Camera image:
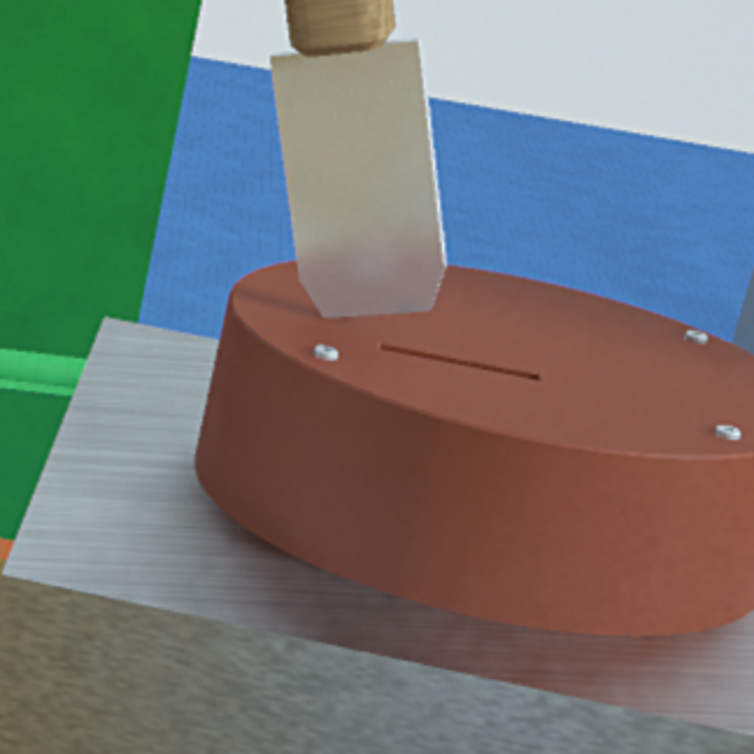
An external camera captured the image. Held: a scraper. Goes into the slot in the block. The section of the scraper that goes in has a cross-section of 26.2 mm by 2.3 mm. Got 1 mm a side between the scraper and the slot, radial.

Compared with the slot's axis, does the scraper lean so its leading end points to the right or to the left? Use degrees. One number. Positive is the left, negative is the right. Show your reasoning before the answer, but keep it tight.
Leading end at x=377, y=313
50 mm back along its center line: x=344, y=45
If it were straight, that would be at x=440, y=43
The difference has a component of 92.7 px to the left
At about 5.79 px/mm, that's 92.7 / 5.79 = 16.0 mm
Its top leans asin(16.0 / 50) = 19° that way, so its leading end points to the right
So: -19
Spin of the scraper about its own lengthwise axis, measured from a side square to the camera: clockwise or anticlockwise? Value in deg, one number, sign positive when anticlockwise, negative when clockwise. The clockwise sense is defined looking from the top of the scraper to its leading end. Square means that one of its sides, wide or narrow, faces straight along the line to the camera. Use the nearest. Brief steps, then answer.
Across its leading end, its midline runs from x=324, y=317 to x=431, y=309
Square to the camera, that would run from x=323, y=320 to x=431, y=306
So it's rolled about 12° clockwise
So: -12
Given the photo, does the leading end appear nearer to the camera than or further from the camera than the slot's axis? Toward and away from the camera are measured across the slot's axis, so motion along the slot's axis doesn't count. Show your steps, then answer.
Leading end at x=377, y=313, slot at x=459, y=361
Gap along the axis ≈ 3.2 mm
Pushed straight in, it lands at x=373, y=330
Its miss has a component of 12.2 px further from the camera
Scale that way ≈ 1.51 px/mm
Offset = 12.2 / 1.51 = 8.1 mm
So: Further
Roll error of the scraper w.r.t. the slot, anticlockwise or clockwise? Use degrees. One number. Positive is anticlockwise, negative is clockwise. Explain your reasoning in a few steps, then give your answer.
Across its leading end, its midline runs from x=324, y=317 to x=431, y=309
Matched to the slot, that would run from x=323, y=319 to x=431, y=307
So it's rolled about 9° clockwise
So: -9
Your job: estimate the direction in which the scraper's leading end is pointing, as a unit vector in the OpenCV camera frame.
[0.20, 0.91, 0.37]
